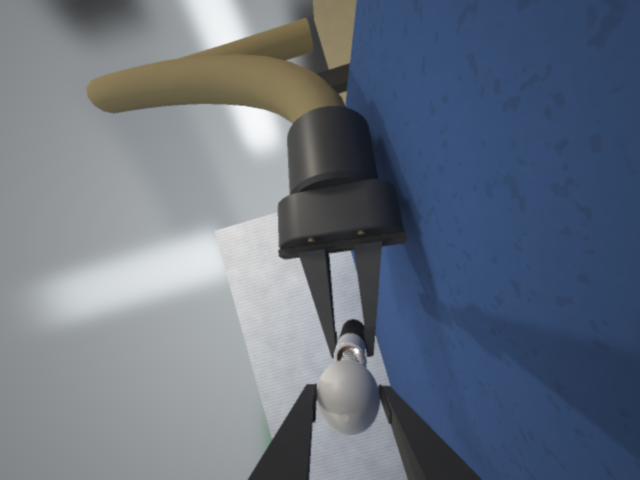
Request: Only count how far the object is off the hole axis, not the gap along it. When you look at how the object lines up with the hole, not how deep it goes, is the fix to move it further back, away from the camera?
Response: Yes

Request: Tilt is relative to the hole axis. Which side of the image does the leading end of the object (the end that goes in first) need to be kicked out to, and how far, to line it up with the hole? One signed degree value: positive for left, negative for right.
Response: 2°

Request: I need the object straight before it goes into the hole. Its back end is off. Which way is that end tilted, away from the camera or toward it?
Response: Away from the camera.

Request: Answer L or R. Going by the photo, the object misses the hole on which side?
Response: R

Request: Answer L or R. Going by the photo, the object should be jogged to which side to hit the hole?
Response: L
